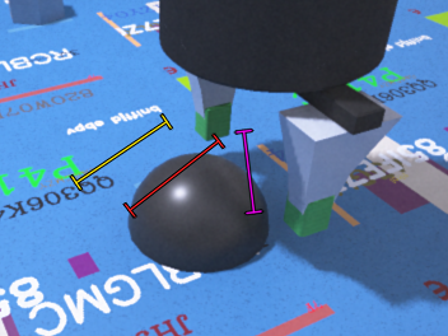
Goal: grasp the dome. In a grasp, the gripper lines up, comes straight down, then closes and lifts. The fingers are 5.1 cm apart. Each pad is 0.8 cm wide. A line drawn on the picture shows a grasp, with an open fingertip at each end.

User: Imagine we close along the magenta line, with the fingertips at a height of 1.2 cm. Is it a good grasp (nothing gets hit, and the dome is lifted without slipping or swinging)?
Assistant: No.
